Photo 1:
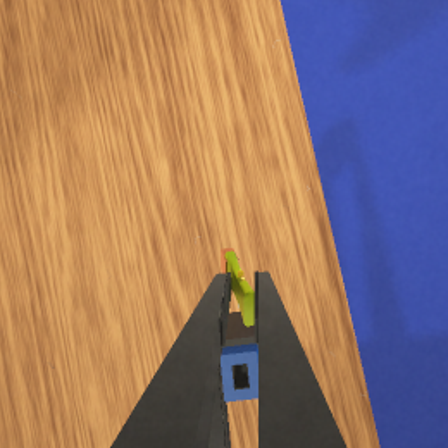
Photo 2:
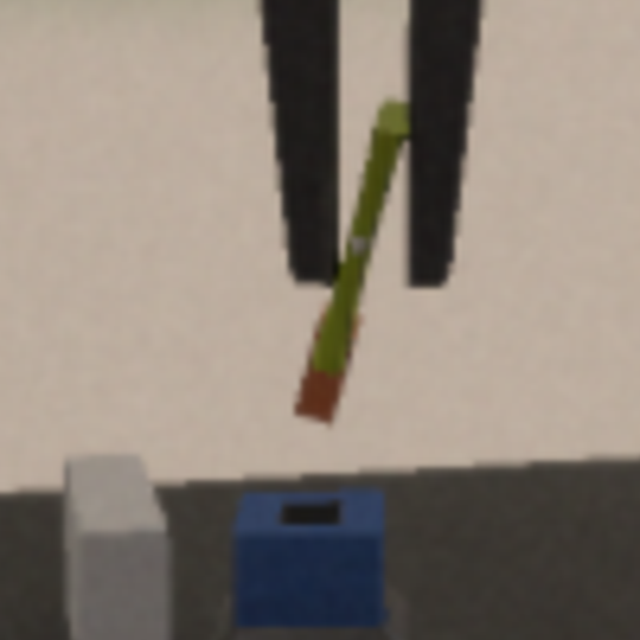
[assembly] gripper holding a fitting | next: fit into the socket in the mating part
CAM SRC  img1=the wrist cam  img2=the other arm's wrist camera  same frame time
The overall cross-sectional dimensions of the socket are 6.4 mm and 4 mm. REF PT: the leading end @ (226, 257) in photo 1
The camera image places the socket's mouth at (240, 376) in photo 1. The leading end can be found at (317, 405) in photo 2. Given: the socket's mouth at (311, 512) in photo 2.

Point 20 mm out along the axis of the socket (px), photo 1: (236, 409)
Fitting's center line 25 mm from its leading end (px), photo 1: (246, 301)
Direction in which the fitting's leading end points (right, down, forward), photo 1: [-0.29, -0.18, 0.94]
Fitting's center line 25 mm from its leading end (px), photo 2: (384, 154)
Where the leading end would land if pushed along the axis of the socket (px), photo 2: (317, 420)
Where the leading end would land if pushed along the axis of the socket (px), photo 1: (226, 256)
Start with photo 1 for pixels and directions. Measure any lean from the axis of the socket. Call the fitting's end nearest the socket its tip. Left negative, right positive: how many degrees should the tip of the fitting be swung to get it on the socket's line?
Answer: 19°
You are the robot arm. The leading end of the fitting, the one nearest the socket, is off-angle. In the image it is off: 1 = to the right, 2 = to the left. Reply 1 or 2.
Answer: 2
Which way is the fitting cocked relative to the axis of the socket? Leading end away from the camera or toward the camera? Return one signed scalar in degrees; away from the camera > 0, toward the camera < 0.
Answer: -11
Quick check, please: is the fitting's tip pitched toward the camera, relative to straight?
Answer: Yes
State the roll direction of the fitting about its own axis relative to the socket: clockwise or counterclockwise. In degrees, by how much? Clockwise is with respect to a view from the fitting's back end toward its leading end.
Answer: Clockwise, 5°
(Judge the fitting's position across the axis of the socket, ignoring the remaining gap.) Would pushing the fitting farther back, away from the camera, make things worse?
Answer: No
